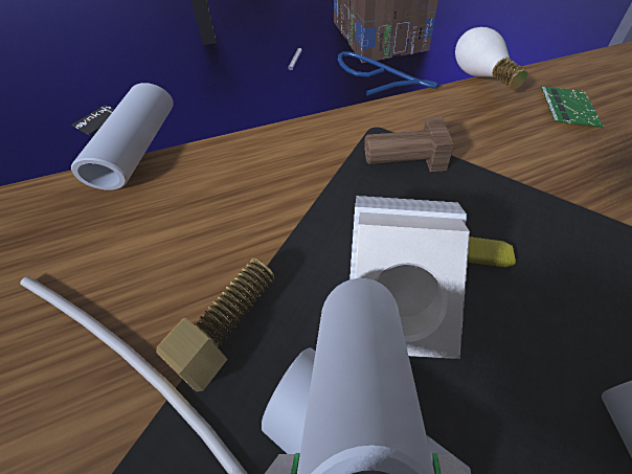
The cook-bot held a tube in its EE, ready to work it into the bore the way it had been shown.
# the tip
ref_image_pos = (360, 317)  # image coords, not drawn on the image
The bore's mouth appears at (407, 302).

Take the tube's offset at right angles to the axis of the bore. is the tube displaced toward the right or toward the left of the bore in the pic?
toward the left
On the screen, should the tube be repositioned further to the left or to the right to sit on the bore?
It should be repositioned further to the right.
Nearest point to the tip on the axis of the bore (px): (411, 324)
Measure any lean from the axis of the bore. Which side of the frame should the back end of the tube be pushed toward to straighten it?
Left
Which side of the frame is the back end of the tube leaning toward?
Right
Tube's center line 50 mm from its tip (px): (362, 401)
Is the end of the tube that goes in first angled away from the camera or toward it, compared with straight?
away
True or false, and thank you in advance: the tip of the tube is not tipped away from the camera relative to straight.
False
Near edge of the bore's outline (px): (405, 266)
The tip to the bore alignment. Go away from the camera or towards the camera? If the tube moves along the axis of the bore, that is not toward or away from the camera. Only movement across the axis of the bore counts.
Away
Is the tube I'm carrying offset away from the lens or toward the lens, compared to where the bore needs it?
It's offset toward the lens.
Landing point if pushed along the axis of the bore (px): (361, 296)
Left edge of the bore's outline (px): (371, 304)
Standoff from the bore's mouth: 17.7 mm
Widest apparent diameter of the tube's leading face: 80 px
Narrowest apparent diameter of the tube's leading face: 76 px
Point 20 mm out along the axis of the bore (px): (411, 327)
